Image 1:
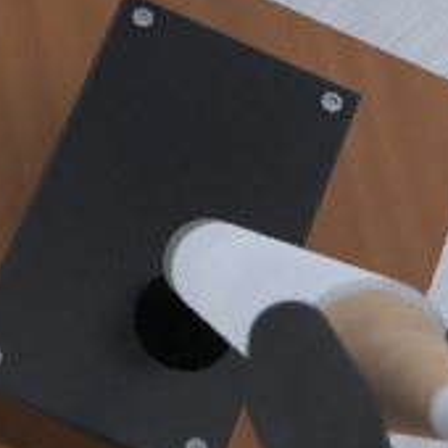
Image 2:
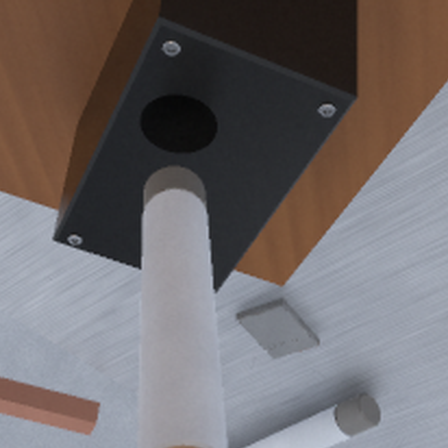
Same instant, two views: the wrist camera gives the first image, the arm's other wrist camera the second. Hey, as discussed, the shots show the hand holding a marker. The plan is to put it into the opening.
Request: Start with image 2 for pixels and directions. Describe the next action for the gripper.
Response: Swing the marker's back end 4 deg to the left and 21 deg further from the camera, pivoting on its leading end. Shift the marker 6 mm nearer to the camera. Then guide it straight in.
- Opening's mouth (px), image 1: (185, 320)
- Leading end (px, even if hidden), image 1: (206, 261)
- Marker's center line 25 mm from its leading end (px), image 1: (229, 275)
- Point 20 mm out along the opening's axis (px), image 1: (213, 294)
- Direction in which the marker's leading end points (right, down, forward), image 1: [0.02, -0.11, 0.99]
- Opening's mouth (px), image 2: (178, 124)
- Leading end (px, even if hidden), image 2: (174, 193)
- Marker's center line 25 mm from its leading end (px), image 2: (175, 240)
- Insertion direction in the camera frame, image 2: [0.07, -0.81, 0.59]
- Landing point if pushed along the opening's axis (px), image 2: (180, 144)
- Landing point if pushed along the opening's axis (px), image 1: (182, 286)
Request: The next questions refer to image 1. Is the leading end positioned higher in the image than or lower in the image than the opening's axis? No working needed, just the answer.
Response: Higher
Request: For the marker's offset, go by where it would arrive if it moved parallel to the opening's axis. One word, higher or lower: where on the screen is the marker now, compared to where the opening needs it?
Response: higher
